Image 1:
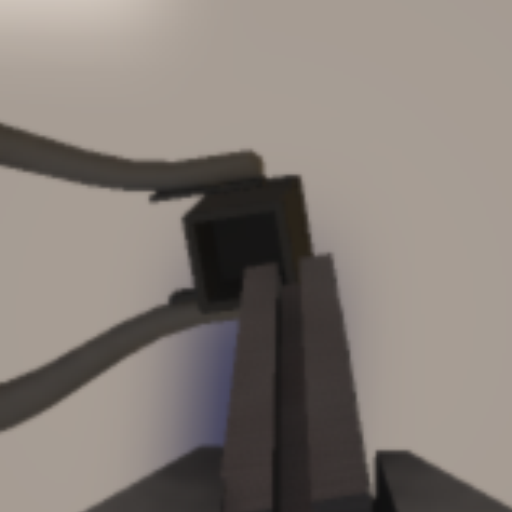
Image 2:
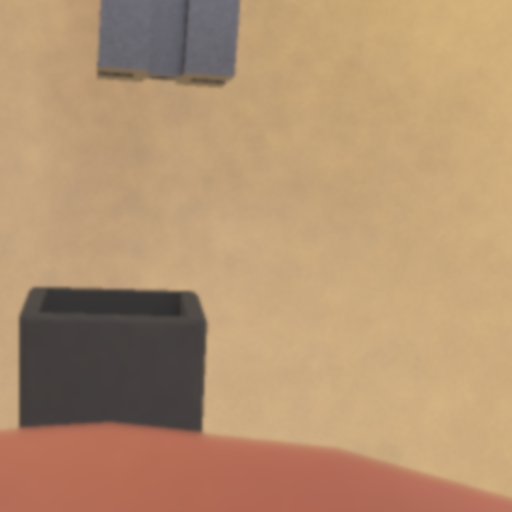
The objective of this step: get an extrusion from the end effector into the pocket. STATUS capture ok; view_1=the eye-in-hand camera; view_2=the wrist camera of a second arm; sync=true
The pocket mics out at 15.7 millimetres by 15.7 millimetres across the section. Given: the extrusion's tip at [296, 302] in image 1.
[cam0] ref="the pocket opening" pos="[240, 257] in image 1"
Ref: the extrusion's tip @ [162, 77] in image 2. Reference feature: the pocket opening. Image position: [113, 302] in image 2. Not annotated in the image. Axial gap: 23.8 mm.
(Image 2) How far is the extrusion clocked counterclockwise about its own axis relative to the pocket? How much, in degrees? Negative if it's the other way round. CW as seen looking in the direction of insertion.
+1
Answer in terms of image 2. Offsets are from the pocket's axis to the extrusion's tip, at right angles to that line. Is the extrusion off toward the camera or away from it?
away
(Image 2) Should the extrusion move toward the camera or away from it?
toward
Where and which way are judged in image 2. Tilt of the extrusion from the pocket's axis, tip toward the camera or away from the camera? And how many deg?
6° toward
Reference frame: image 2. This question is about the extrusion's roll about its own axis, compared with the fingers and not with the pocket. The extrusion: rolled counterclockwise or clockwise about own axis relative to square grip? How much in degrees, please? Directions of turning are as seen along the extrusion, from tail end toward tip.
12° counterclockwise
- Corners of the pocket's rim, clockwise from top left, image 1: [193, 222], [274, 210], [288, 292], [207, 303]
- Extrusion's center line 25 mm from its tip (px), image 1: [297, 341]
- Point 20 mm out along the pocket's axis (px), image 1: [225, 279]
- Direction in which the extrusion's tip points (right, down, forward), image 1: [0.03, -0.25, 0.97]
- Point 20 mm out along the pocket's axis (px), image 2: [118, 114]
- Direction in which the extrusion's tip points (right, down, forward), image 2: [-0.07, 0.98, 0.21]
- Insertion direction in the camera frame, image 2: [-0.03, 0.95, 0.31]
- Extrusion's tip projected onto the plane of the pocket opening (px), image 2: [155, 286]
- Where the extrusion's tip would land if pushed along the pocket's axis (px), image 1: [308, 274]
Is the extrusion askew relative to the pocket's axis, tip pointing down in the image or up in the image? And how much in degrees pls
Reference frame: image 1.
1° up
